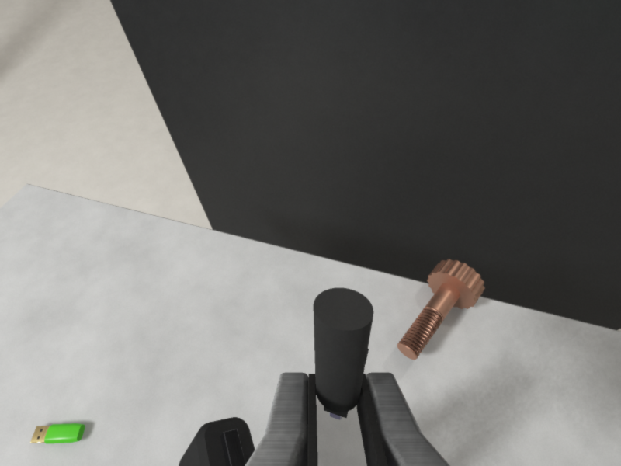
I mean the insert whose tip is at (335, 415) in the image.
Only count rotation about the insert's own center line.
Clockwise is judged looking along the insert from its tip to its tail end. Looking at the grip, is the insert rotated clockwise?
no
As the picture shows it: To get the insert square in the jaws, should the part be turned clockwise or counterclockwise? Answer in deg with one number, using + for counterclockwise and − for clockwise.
19
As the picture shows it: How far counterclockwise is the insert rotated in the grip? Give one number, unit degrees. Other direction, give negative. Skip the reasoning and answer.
-19
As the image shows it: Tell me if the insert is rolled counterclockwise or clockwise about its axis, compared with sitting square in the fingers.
clockwise
